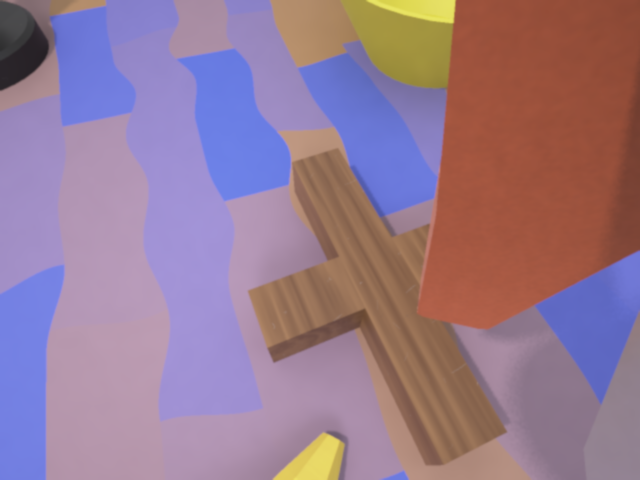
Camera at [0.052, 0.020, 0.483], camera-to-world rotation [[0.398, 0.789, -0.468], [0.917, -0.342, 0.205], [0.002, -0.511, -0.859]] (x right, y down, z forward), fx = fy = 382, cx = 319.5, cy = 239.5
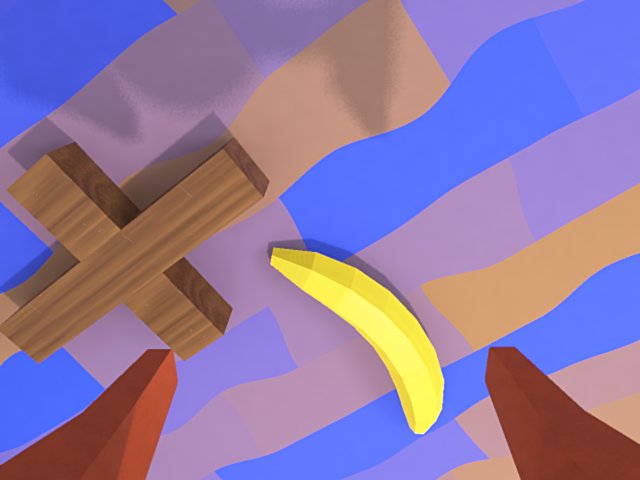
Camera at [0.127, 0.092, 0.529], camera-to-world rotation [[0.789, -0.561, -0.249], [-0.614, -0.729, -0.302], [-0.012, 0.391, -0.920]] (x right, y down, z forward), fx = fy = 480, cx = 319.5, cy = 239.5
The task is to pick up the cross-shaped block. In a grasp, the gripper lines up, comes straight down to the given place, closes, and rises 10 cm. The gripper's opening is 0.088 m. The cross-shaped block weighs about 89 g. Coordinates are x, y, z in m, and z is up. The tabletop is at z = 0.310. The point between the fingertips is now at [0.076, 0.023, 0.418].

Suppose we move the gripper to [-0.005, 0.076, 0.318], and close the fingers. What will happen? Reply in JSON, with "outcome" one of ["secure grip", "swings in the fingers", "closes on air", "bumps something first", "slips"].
{"outcome": "secure grip"}
